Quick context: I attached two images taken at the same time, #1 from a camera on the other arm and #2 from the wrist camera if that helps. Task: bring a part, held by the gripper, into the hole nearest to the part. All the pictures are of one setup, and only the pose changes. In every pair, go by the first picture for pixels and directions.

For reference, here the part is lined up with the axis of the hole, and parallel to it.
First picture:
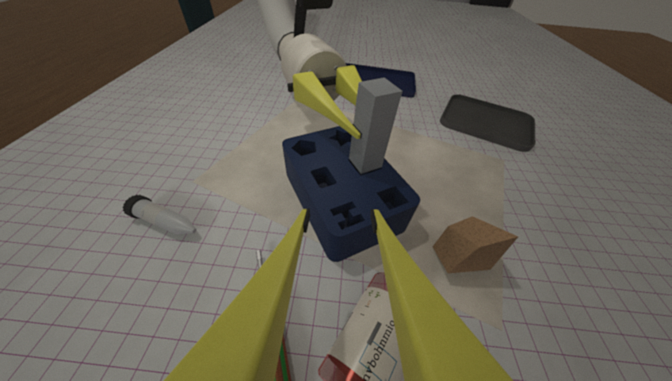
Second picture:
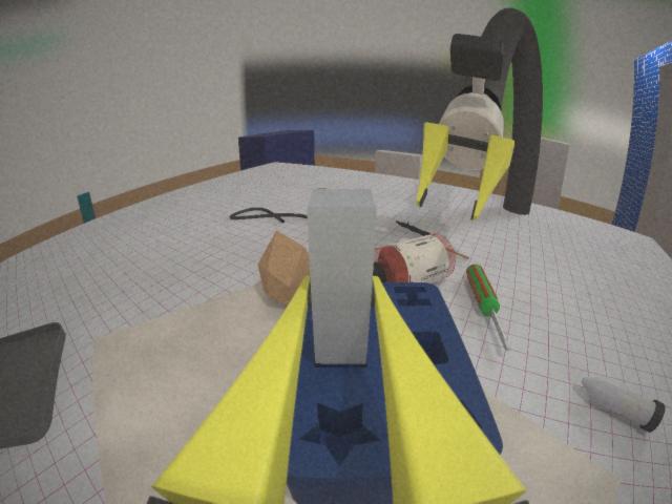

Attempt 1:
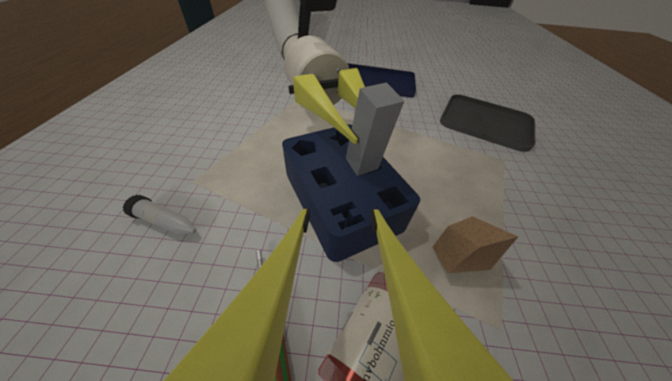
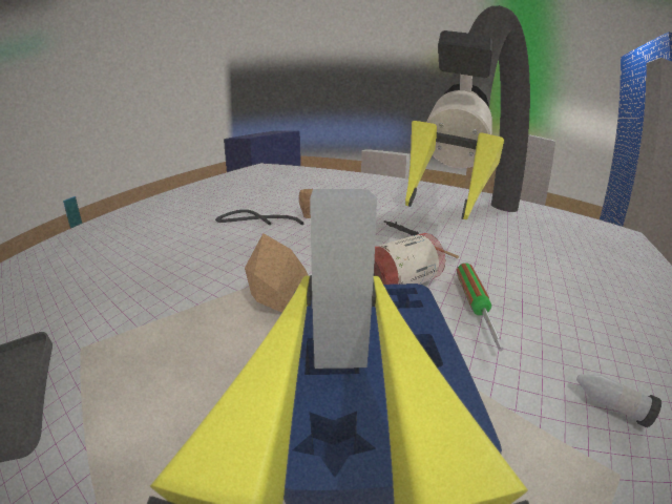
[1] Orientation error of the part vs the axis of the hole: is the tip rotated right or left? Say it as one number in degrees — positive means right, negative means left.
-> -4
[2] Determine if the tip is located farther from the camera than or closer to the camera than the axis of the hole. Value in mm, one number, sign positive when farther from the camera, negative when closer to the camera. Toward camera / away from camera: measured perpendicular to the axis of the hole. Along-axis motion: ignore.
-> -2.6
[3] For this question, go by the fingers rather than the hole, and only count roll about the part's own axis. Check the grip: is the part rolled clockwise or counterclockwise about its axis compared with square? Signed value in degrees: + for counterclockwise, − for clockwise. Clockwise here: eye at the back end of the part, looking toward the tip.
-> 3
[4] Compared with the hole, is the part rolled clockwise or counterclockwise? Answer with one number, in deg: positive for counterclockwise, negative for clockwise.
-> 0
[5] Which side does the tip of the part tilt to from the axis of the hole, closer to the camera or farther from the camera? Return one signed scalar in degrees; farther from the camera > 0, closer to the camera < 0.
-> 6
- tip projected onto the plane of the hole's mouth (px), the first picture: (361, 165)

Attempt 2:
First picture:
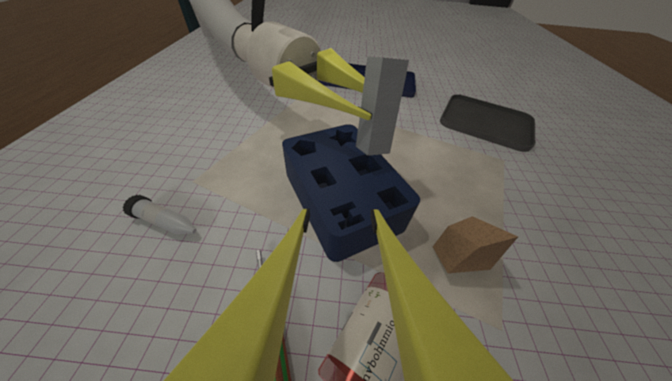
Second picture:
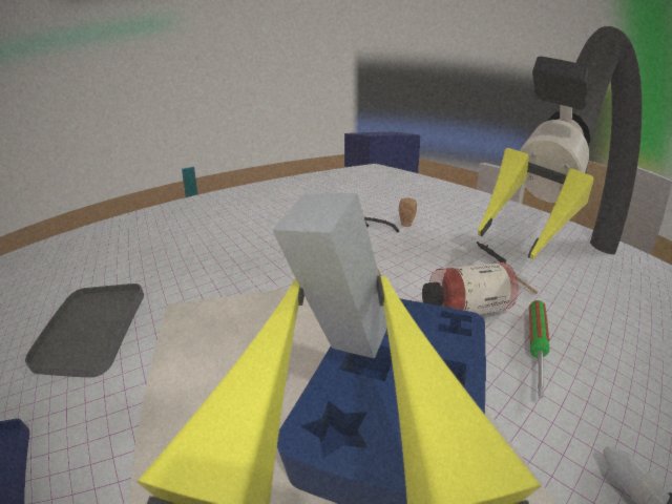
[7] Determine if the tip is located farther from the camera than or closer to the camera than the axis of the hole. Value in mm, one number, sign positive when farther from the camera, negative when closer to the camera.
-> 3.2
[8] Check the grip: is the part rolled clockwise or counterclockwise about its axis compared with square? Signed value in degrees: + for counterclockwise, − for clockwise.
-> -24
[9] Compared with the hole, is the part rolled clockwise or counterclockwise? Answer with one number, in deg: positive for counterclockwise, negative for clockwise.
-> -6
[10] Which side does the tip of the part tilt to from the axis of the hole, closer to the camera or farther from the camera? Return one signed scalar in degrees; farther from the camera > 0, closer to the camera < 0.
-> -19
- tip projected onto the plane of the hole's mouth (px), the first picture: (369, 162)

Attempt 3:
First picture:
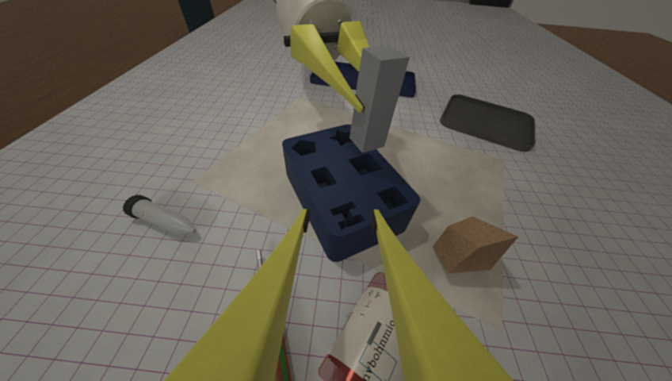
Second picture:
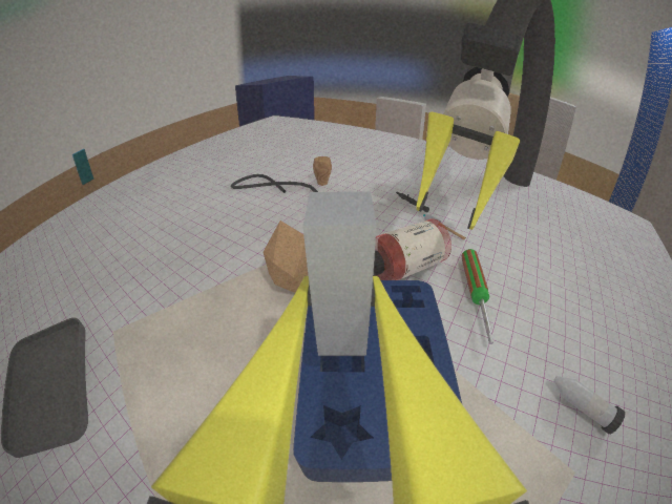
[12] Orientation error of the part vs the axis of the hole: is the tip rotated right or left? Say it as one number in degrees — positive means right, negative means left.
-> -1
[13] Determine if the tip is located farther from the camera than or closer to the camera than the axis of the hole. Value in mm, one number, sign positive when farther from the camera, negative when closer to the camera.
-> 4.2
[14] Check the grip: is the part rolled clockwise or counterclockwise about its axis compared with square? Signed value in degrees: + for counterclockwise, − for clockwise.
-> 0
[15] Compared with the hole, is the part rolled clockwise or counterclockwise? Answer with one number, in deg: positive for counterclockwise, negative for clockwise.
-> 0
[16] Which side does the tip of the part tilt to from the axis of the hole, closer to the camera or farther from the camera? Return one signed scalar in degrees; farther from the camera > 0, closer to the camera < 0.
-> -1
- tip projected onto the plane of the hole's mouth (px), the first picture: (363, 161)

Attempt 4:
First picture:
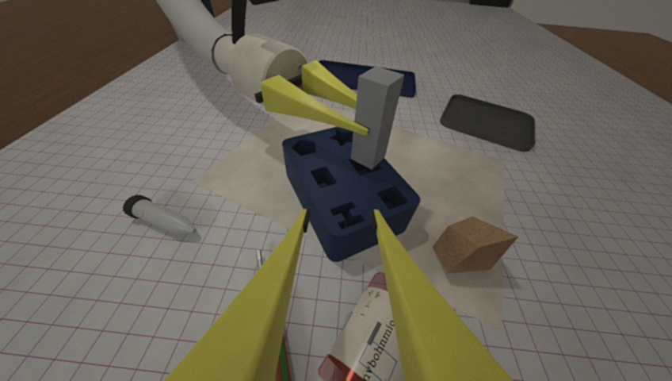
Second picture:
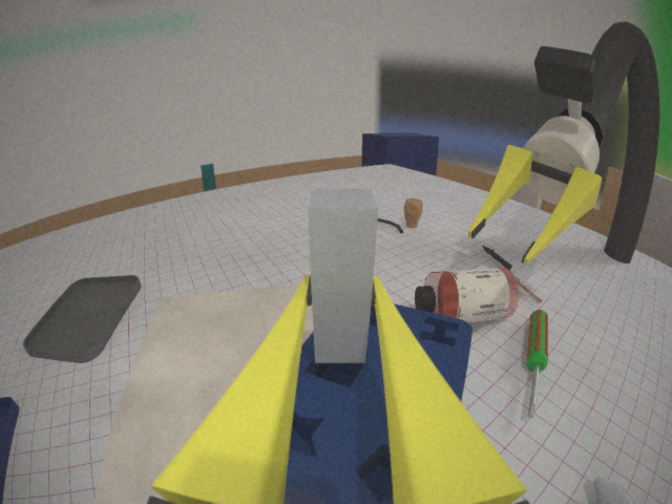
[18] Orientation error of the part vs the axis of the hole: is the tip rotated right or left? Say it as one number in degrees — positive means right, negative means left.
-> 2
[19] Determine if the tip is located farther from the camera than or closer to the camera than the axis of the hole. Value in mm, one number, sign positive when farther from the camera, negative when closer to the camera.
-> -2.5
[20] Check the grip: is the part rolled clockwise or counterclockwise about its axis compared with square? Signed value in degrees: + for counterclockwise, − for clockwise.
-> 1
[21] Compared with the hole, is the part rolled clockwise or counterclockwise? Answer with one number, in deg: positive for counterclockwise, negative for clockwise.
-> 26
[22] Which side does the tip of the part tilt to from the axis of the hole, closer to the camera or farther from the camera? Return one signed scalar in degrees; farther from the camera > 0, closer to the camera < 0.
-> 0
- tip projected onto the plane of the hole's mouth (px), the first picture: (366, 165)
